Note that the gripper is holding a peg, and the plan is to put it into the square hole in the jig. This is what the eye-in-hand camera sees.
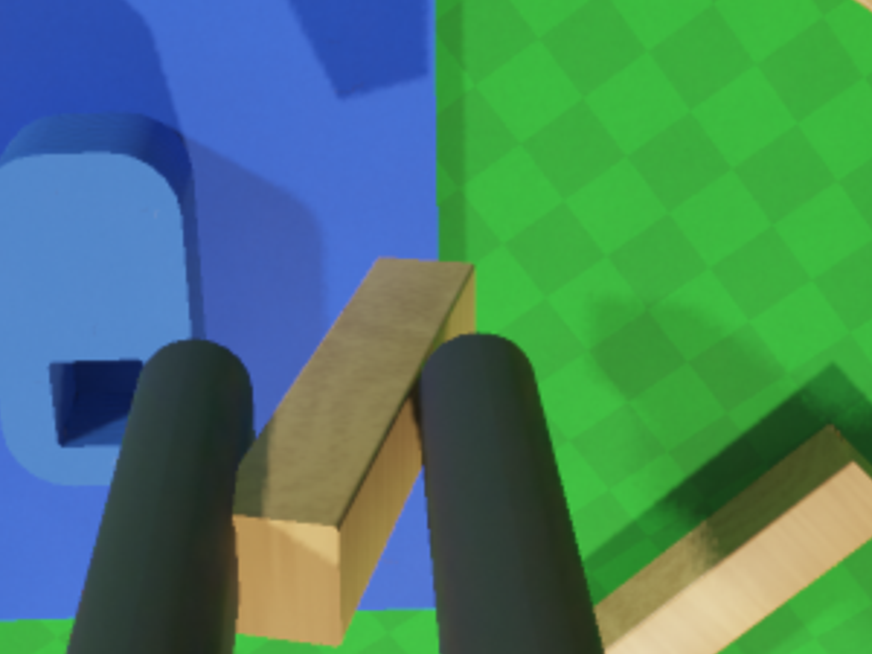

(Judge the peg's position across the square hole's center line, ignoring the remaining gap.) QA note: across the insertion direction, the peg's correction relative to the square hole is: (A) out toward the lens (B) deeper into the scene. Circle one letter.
B

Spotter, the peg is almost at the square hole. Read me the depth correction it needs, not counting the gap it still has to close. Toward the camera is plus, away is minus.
-20 mm

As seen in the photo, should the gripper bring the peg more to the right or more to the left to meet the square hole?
It should bring it more to the left.

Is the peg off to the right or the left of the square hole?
It's off to the right.

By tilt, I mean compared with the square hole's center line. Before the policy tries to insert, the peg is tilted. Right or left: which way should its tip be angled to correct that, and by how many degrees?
Left, 15 degrees

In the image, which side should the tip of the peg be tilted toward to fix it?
Left

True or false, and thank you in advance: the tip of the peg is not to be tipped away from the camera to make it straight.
False
